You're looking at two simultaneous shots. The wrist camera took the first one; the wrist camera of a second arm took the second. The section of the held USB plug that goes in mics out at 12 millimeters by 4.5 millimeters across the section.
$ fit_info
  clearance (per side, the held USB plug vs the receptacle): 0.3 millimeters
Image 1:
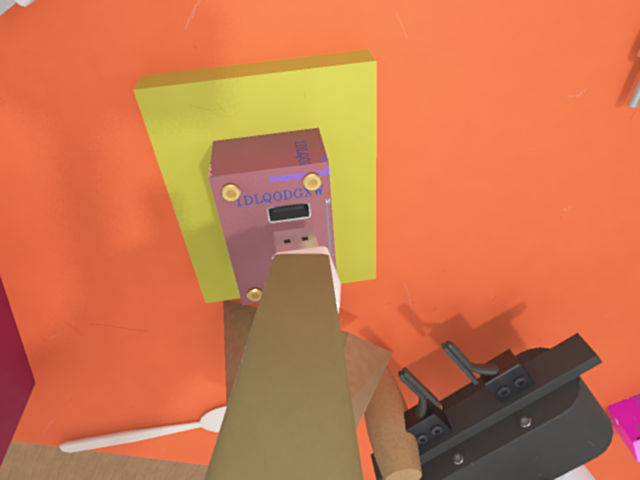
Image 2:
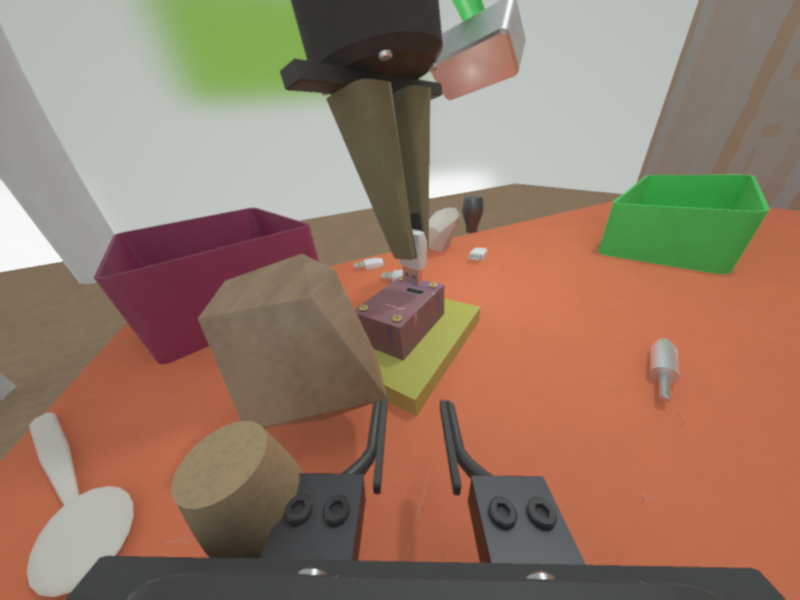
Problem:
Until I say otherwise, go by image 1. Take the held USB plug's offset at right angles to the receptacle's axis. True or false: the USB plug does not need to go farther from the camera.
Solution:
True
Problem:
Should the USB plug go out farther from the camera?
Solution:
No
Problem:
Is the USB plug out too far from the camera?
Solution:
Yes
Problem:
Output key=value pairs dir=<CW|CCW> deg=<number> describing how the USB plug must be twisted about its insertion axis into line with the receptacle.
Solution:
dir=CCW deg=4
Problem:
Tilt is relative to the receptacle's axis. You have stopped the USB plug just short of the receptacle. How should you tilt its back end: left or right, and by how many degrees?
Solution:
Left, 6°
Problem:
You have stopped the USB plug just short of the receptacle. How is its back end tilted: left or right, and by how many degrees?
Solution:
Right, 6°
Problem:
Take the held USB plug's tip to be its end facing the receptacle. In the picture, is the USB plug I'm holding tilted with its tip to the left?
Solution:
Yes
